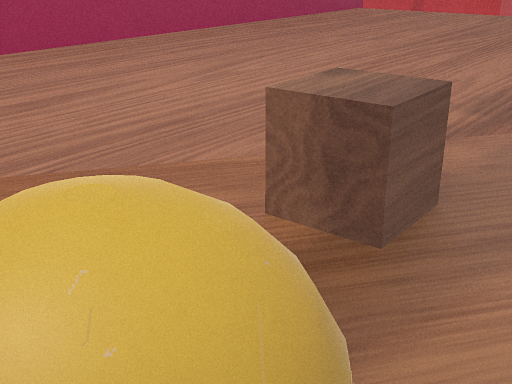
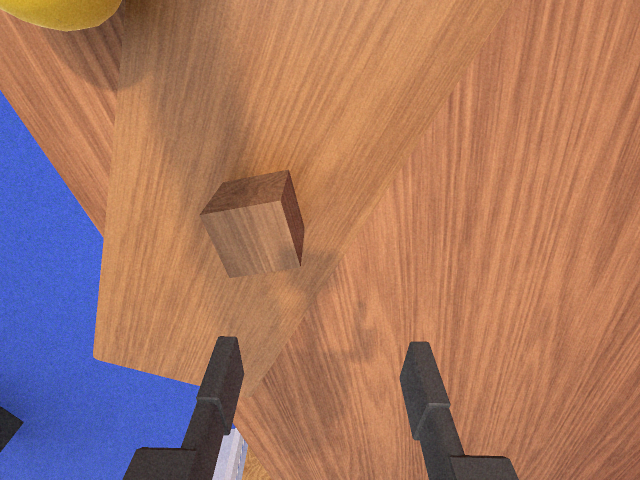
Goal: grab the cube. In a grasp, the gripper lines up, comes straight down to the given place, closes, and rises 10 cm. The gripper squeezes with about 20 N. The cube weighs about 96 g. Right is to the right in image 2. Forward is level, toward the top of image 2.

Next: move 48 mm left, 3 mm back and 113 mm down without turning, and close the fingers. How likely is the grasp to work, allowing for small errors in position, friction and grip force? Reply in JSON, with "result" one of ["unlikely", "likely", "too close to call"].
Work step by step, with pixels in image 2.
Open fingertips: (211, 224) and (304, 226)
Their height above the table: 33 mm
Way in: clear.
The fingers overlap it by 21 mm from their tips.
Width at the pads: 60 mm
Once gripped, the pads press on it about 10° from head-on.
Weight: about 96 g
Center of mass: (259, 222), 2 mm horizontally from the middle of where it's gripped
The pads can hold that.
Answer: {"result": "likely"}

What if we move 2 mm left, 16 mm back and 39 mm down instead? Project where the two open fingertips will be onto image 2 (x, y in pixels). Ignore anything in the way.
(259, 311) and (381, 314)

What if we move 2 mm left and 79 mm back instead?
(257, 442) and (377, 445)

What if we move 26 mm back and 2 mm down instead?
(251, 387) and (395, 391)

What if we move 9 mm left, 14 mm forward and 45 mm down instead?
(239, 262) and (371, 266)

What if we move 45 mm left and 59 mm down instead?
(186, 267) and (303, 270)

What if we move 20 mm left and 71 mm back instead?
(224, 435) and (347, 438)

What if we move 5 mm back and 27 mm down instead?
(255, 315) and (390, 318)

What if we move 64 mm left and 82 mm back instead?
(150, 444) and (269, 446)
